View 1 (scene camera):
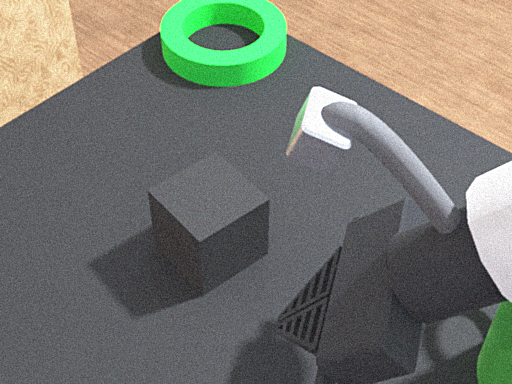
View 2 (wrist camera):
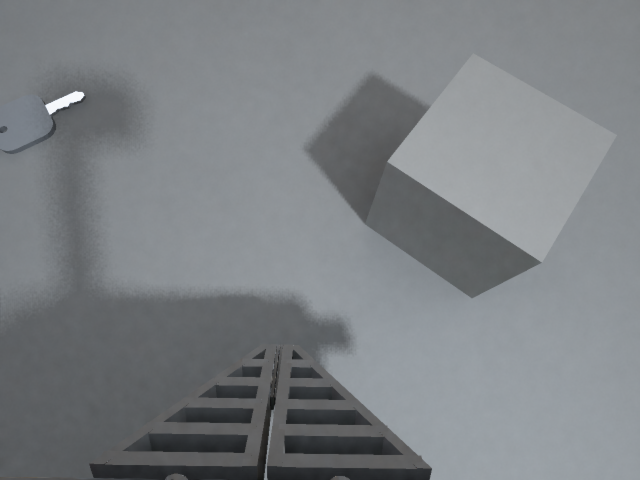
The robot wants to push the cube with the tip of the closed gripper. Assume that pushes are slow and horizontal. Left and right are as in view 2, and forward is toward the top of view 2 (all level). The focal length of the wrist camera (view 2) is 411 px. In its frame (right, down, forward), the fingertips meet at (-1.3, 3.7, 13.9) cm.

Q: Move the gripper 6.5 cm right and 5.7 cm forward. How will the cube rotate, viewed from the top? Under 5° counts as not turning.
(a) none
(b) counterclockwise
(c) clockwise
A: a
